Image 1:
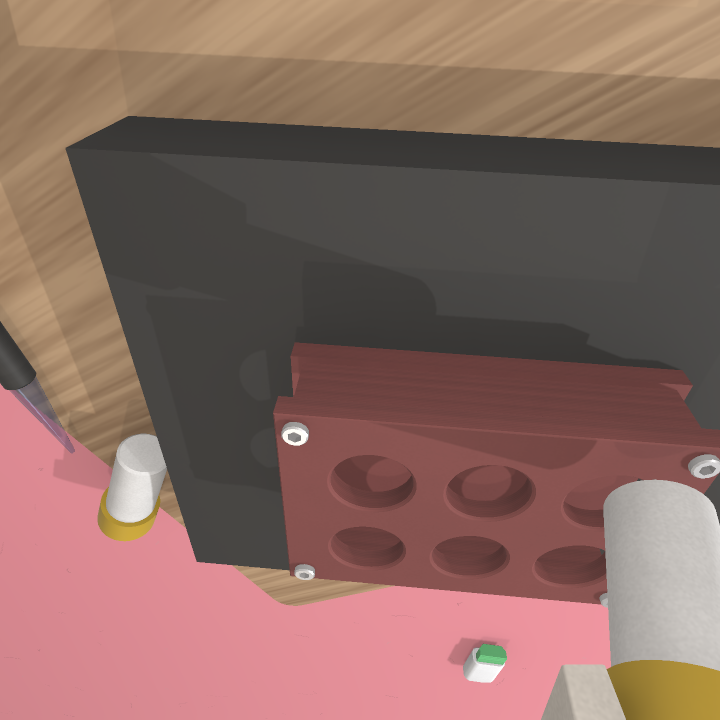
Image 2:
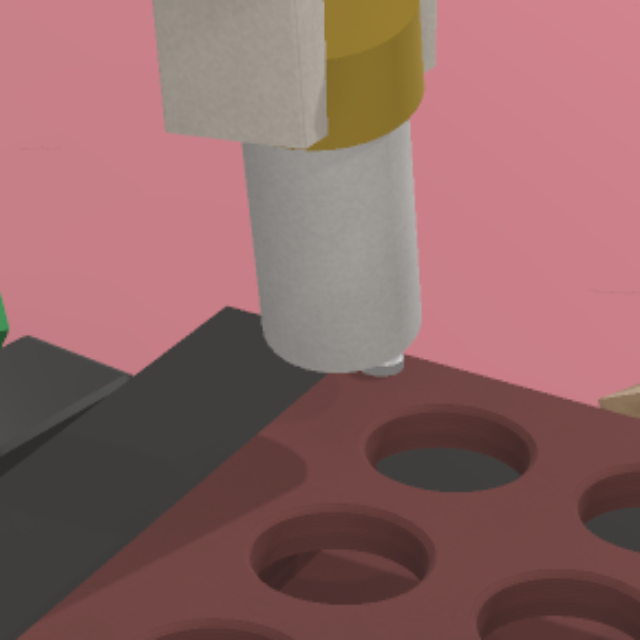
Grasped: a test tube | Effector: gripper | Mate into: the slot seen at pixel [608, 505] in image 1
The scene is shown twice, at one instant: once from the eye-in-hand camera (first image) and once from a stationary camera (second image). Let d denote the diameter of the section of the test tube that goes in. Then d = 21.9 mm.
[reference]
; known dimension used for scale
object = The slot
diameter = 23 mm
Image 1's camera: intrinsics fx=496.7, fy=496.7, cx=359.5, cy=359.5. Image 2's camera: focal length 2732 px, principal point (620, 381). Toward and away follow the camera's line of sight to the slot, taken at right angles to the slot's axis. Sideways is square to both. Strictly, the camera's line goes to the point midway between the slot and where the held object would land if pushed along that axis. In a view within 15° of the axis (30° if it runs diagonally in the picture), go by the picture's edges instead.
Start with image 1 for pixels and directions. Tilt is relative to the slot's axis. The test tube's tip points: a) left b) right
b
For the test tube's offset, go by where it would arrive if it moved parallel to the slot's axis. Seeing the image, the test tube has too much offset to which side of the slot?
The right
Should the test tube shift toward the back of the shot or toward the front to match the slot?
Toward the back
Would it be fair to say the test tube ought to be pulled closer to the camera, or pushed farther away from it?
pushed
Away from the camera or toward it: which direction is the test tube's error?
Toward the camera.
